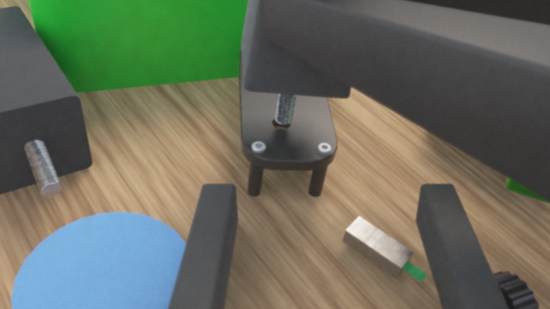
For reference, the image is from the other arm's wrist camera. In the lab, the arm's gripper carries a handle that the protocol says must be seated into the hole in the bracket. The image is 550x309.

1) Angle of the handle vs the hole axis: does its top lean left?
no
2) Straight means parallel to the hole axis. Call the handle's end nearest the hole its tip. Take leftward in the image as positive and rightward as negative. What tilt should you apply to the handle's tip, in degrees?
-2°
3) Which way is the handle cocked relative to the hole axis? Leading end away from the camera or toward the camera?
toward
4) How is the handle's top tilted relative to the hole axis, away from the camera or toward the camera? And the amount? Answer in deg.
4° away
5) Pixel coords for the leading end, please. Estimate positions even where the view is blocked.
(283, 120)
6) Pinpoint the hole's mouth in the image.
(281, 123)
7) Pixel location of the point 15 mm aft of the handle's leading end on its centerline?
(290, 83)
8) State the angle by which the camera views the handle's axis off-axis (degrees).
55
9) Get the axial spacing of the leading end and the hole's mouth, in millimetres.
3.1
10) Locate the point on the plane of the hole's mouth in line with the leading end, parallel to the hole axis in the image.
(282, 127)
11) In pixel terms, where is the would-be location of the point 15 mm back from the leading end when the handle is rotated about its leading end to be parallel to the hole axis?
(288, 84)
